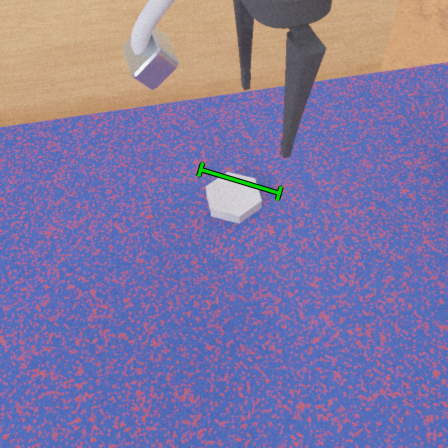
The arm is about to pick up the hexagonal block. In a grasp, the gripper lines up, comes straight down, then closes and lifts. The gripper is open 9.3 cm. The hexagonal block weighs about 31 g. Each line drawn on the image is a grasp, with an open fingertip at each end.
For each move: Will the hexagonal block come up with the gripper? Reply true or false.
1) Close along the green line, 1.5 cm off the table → false
